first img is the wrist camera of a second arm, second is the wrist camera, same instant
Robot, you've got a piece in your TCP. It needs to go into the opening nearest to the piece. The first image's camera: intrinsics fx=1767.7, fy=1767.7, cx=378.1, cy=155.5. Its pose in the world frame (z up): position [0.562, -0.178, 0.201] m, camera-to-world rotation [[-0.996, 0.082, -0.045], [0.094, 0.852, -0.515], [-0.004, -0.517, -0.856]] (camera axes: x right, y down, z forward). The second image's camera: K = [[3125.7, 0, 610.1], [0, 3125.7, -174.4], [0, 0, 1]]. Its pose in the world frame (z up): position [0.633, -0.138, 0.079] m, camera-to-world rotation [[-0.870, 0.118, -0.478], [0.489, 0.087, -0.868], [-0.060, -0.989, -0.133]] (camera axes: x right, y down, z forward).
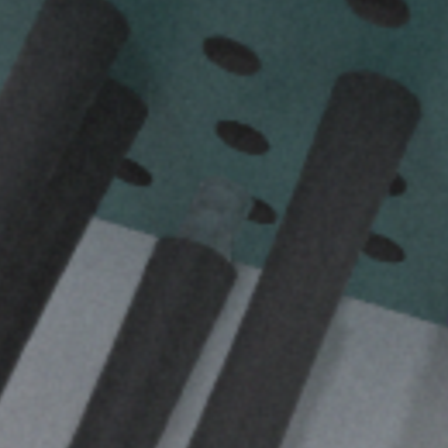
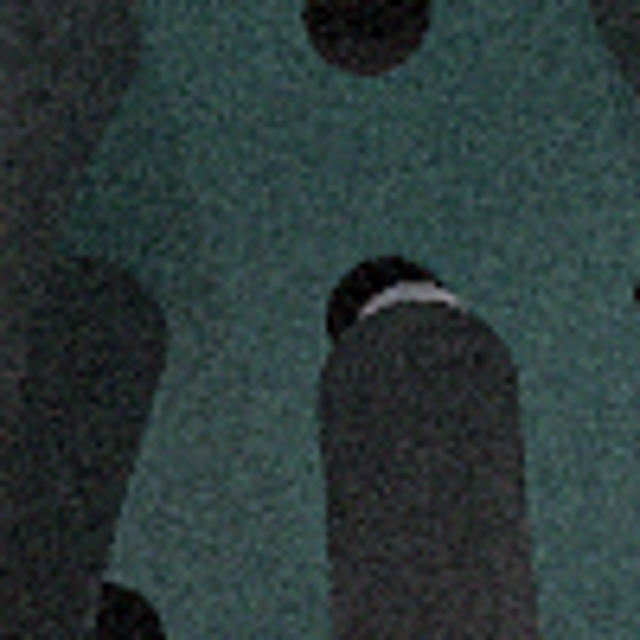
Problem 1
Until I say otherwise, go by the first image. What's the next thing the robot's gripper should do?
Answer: Move the piece 1.0 mm left and 1.2 mm to the far side. Then guide it straight in.
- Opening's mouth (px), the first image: x=242, y=137
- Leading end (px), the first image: x=227, y=190
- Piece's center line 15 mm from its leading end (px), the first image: x=175, y=307
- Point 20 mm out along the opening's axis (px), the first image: x=173, y=288
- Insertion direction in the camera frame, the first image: [0.33, -0.81, 0.49]
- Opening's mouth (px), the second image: x=389, y=318
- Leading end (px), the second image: x=415, y=341
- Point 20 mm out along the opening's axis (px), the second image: x=394, y=441
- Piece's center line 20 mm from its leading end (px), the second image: x=424, y=475
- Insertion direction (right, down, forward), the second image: [-0.08, -0.13, 0.99]
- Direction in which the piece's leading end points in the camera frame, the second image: [-0.08, -0.13, 0.99]
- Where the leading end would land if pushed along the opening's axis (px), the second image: x=412, y=300
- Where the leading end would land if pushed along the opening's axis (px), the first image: x=252, y=137
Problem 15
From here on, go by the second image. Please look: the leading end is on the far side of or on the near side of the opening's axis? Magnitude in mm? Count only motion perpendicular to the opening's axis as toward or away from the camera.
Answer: Near side, 0.9 mm
